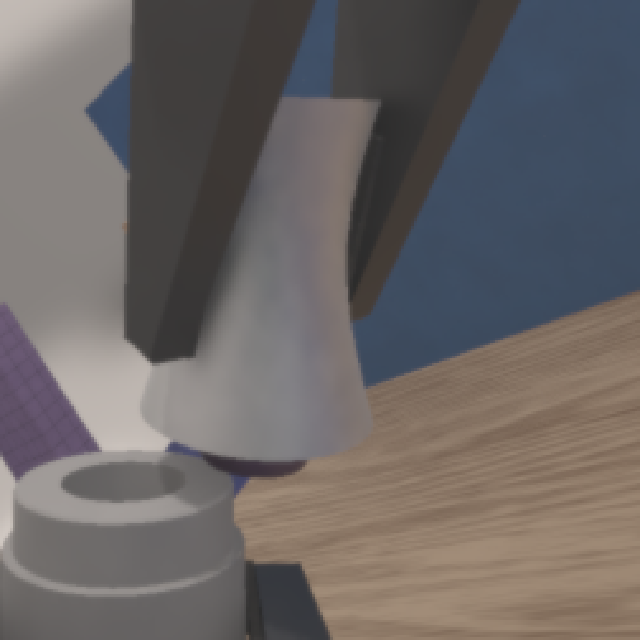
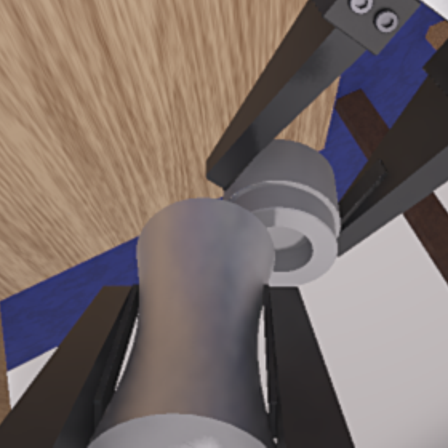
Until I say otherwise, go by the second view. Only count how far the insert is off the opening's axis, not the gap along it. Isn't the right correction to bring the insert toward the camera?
No
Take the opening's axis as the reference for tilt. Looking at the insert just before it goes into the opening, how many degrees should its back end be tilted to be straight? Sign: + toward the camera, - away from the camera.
-8°
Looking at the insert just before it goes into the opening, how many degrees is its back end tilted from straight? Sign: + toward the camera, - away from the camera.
+8°
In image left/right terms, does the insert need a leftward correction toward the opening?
No
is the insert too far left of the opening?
yes
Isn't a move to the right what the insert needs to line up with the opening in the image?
Yes
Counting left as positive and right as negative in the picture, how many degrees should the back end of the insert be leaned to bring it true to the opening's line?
2°
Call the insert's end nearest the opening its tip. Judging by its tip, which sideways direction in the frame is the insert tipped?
Left
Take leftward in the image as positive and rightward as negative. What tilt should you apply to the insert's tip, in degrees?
-2°
